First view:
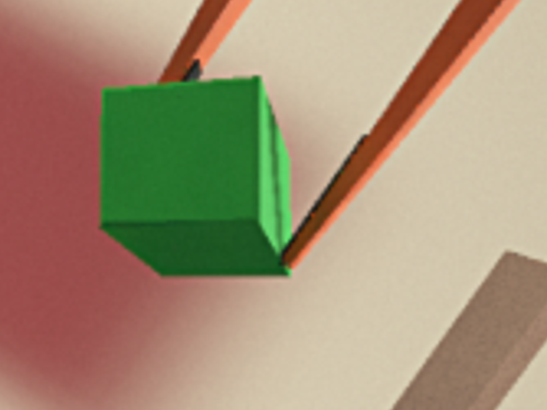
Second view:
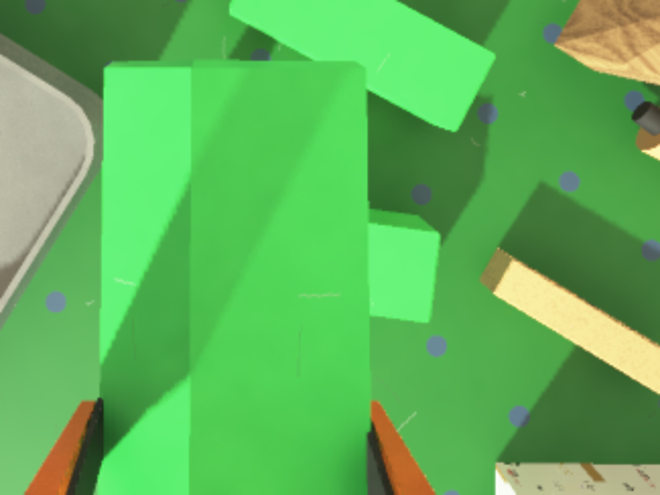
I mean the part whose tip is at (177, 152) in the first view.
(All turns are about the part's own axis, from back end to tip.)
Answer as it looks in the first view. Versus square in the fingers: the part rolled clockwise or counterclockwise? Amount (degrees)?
Counterclockwise, 31 degrees
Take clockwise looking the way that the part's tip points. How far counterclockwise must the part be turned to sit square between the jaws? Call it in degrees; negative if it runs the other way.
+31
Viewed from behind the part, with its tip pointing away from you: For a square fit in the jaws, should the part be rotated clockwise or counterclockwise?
Counterclockwise
